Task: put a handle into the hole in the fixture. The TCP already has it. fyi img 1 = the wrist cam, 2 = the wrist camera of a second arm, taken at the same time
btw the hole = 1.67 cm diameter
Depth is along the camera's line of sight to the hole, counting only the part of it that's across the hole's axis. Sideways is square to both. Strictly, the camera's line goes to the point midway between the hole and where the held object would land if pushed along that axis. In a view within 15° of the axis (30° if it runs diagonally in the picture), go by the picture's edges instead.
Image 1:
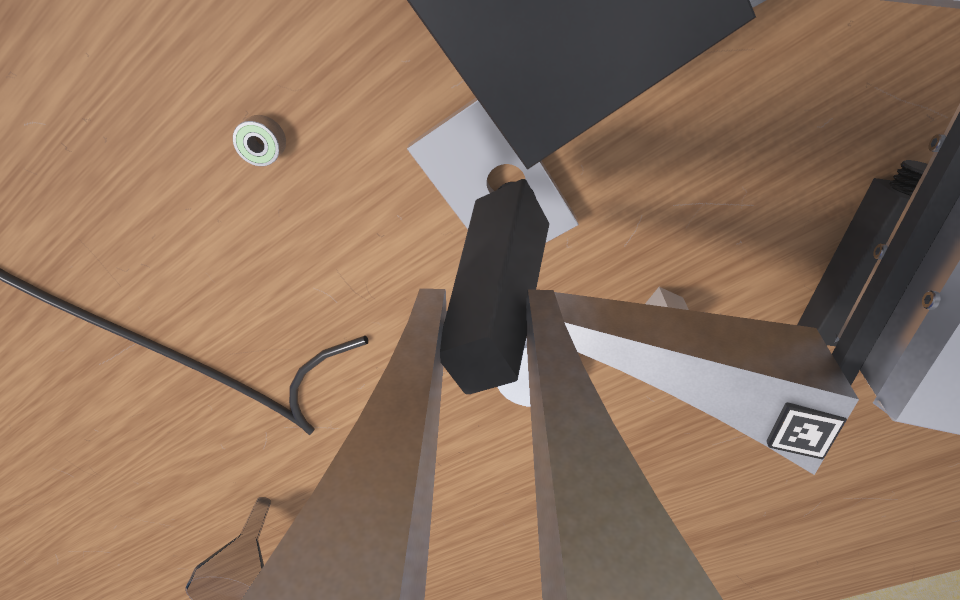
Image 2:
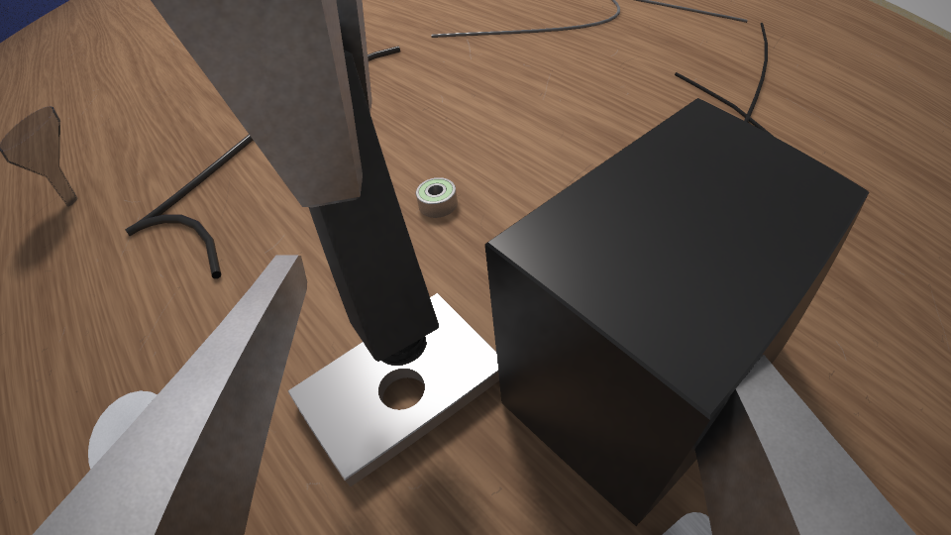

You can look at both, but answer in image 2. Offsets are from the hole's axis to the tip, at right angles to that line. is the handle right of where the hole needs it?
yes

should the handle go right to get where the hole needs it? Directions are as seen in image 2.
no

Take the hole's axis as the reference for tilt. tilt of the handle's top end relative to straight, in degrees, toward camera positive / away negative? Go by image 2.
-7°

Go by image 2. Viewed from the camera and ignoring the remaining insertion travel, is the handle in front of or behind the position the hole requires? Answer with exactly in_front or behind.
in_front
